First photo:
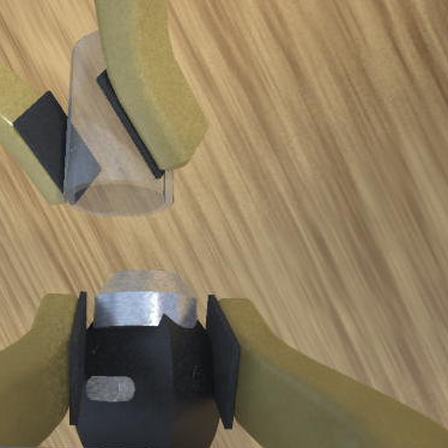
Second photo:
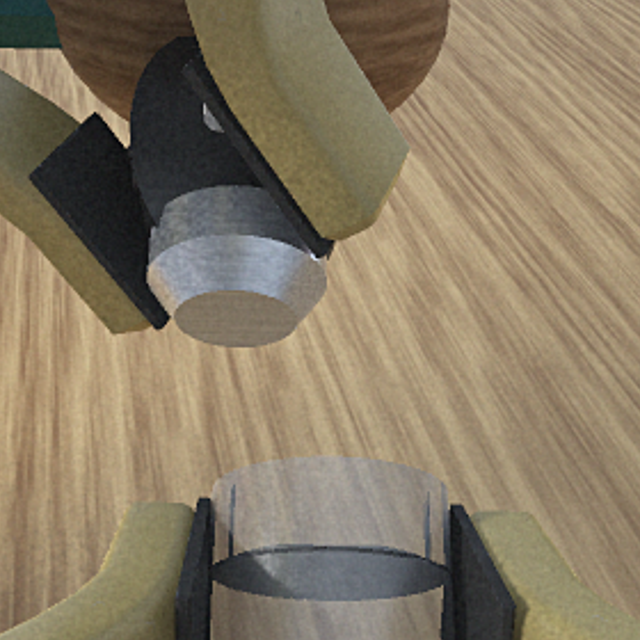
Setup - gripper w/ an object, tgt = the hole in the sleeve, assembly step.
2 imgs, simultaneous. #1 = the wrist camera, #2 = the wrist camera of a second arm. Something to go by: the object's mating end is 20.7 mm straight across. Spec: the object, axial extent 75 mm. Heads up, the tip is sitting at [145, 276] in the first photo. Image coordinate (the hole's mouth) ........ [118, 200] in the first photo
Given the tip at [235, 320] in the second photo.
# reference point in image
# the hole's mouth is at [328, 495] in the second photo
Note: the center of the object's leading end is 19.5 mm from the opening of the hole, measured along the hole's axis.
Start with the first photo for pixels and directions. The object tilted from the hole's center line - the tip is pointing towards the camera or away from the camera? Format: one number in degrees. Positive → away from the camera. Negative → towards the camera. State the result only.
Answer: 0

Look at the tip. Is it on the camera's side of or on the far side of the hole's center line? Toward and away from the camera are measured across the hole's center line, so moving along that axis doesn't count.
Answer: Camera's side

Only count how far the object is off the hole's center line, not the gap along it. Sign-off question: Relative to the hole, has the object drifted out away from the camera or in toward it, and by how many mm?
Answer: In toward the camera, 9.3 mm

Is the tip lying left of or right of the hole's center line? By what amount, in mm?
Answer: Right, 6.1 mm

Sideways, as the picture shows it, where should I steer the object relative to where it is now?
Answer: Further left
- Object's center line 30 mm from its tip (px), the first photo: [143, 430]
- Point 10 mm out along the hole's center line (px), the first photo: [117, 242]
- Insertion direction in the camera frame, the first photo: [0.03, -0.98, 0.21]
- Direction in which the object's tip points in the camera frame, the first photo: [0.03, -0.98, 0.21]
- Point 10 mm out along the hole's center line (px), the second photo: [328, 410]
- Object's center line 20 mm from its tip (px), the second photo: [241, 174]
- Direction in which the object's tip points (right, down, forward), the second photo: [-0.03, 0.92, -0.38]
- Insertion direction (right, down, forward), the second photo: [-0.03, 0.92, -0.38]
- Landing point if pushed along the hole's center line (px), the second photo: [228, 484]
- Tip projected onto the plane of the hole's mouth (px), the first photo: [146, 186]

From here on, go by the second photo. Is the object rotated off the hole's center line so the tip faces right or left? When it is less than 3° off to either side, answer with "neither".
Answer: neither

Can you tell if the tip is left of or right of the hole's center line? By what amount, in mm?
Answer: Left, 10.7 mm

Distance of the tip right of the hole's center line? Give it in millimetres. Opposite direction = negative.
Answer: -10.7
